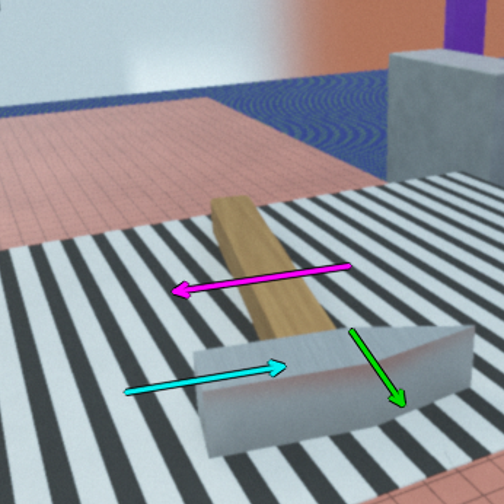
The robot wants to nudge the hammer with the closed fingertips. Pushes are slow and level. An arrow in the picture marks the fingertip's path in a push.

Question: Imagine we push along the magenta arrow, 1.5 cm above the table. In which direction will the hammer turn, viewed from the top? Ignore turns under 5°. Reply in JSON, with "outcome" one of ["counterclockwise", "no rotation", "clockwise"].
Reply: {"outcome": "counterclockwise"}
